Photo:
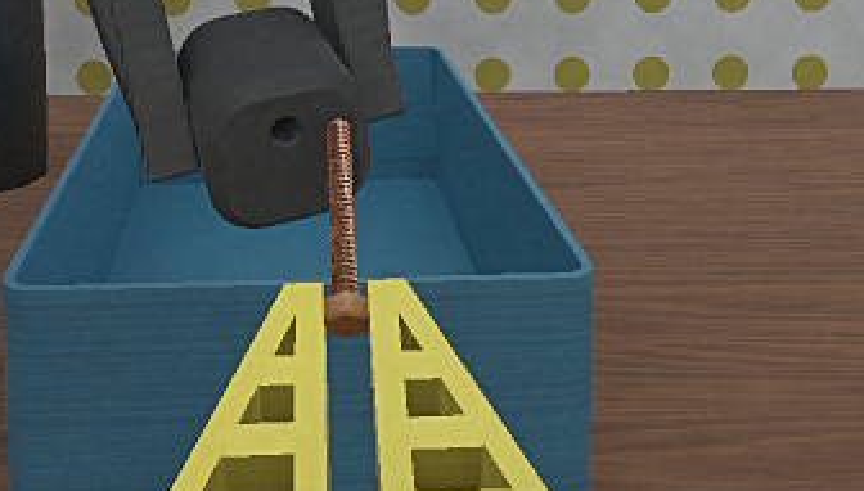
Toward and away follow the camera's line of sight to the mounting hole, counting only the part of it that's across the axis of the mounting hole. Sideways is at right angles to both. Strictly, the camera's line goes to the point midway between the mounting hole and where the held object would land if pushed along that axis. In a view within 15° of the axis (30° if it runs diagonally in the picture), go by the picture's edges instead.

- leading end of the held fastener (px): [338, 126]
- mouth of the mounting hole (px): [286, 131]
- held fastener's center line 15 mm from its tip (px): [342, 231]
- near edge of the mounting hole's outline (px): [280, 121]
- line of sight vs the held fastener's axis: 50°
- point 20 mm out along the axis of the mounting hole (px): [331, 221]
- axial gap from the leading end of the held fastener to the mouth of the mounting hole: 1.8 mm
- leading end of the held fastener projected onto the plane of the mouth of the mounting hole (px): [333, 119]
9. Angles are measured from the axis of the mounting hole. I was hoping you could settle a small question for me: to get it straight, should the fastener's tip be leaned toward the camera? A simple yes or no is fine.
No
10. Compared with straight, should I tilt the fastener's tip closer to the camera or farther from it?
Farther from the camera.
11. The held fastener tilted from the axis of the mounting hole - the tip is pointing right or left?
right
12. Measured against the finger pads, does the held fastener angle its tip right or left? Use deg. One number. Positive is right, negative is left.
0
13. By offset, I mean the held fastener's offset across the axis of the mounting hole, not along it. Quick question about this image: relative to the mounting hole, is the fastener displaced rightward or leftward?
It's displaced rightward.
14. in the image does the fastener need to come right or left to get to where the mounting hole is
left
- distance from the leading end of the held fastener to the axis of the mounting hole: 6.2 mm
